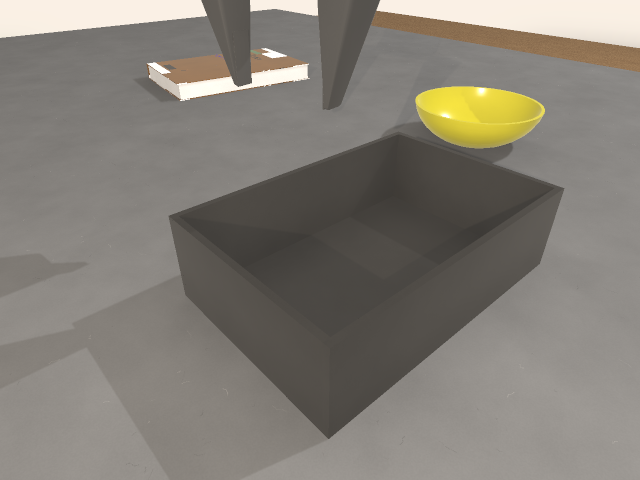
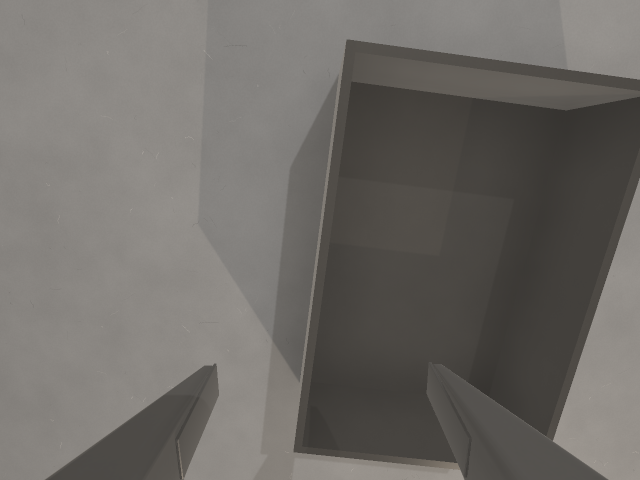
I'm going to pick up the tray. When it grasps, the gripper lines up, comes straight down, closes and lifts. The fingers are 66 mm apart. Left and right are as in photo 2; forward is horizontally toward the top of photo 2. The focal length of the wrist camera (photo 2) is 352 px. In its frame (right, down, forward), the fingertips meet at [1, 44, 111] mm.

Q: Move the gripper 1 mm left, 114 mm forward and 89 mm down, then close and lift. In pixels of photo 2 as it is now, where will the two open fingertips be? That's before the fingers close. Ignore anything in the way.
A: [251, 58] and [388, 57]

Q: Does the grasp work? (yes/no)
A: no

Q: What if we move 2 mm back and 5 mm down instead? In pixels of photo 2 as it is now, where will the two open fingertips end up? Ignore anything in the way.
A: [222, 374] and [422, 373]

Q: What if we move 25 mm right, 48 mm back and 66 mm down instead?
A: [307, 382] and [432, 381]

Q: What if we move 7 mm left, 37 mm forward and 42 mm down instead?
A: [224, 234] and [386, 233]
